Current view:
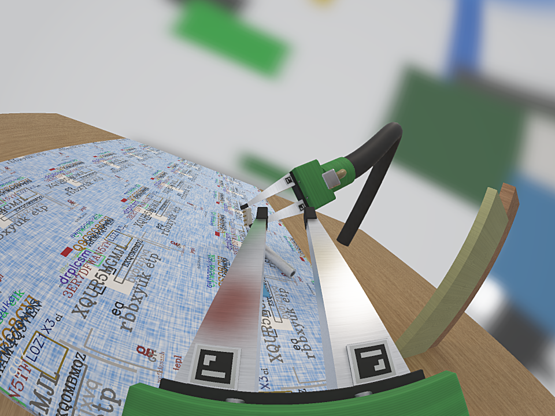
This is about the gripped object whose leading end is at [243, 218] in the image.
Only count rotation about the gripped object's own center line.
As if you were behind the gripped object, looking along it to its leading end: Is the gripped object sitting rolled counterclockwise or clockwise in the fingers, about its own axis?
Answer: Counterclockwise
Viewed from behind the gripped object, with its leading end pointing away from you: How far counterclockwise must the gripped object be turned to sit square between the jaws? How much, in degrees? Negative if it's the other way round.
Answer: -20
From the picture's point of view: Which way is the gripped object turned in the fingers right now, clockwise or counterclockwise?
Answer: Clockwise
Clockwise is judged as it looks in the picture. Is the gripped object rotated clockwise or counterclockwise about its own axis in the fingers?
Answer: Clockwise
